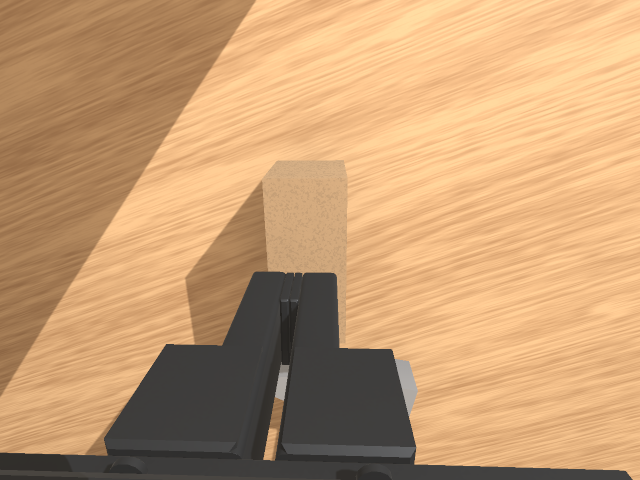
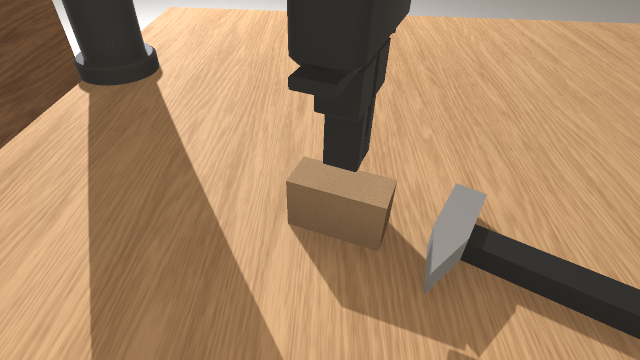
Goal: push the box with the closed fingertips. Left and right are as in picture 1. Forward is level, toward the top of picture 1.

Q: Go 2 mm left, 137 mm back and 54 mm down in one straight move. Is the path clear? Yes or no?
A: No
